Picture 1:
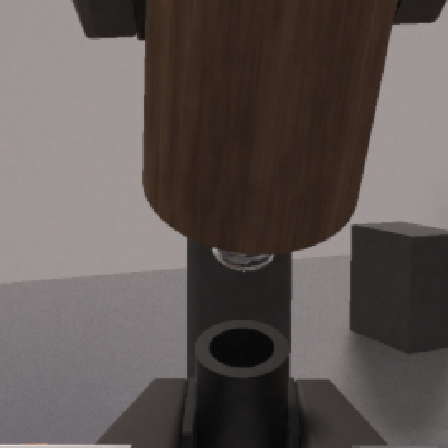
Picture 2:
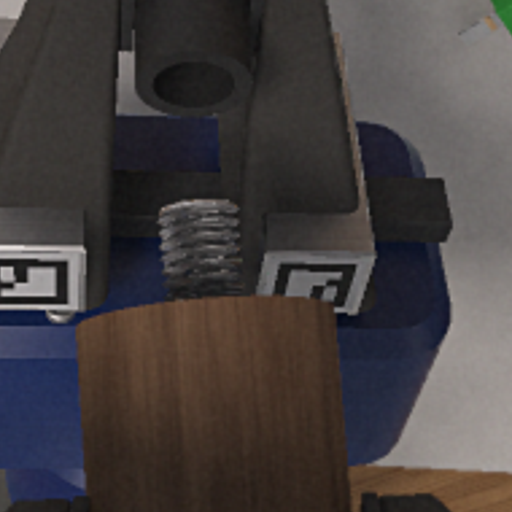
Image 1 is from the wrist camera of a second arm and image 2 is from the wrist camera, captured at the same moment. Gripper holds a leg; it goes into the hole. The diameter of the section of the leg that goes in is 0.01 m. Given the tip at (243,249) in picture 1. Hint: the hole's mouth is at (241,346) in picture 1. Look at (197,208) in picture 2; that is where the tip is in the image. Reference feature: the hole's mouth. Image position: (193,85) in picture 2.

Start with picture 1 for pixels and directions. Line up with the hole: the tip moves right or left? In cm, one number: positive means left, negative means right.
0.0
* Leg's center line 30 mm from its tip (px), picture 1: (261,80)
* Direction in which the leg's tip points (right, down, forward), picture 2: [-0.09, -0.95, 0.29]

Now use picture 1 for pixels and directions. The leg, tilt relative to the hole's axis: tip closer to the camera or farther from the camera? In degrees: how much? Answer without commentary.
Farther, 14°

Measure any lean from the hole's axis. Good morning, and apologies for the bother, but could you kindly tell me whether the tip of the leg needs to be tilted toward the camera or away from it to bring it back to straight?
Toward
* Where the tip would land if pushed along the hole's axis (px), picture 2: (194,86)
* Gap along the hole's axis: 1.8 cm
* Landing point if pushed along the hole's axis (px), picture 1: (242,348)
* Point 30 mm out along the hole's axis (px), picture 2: (198,297)

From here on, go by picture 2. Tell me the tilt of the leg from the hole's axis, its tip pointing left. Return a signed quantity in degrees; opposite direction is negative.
3
